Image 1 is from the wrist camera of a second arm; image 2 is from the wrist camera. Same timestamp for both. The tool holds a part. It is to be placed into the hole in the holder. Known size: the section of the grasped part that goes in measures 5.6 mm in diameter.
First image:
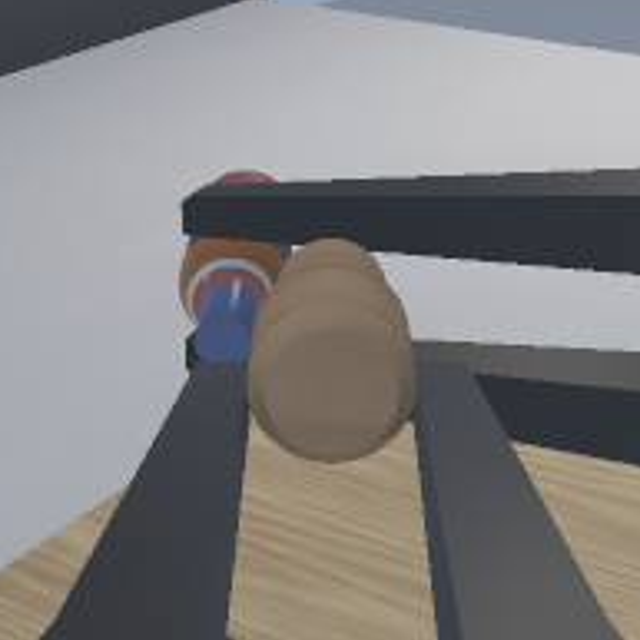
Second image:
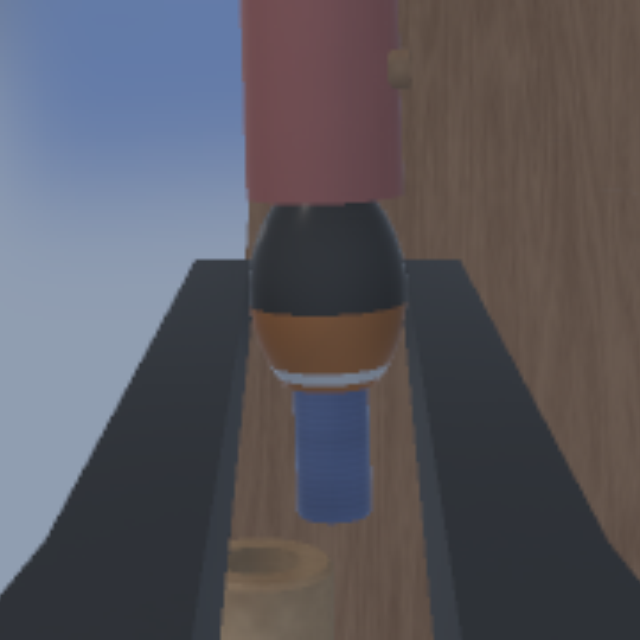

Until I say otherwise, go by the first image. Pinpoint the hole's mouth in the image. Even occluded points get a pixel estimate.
[331, 290]
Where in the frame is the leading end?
[223, 342]
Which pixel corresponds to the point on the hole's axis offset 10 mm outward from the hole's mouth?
[331, 259]
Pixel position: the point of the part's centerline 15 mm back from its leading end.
[233, 288]
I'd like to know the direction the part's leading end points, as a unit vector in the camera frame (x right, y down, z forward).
[0.00, 0.33, -0.94]
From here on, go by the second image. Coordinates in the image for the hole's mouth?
[258, 560]
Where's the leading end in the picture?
[334, 512]
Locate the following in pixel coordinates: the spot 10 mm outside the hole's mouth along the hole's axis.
[258, 417]
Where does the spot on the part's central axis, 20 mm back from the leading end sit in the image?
[326, 249]
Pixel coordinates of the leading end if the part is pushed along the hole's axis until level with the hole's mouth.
[334, 515]
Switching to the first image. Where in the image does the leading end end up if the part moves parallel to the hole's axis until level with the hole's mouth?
[223, 343]
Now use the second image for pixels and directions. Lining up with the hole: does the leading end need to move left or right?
left
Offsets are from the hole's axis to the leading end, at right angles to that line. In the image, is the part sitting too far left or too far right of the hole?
Right
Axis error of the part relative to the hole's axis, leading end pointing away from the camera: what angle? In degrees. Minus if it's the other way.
0
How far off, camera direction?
10 mm too far from the camera.
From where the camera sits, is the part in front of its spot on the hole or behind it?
behind
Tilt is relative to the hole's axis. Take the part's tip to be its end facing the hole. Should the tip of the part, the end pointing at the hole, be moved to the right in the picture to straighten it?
No
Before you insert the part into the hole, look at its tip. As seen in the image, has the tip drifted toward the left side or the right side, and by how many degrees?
The right side, 2 degrees
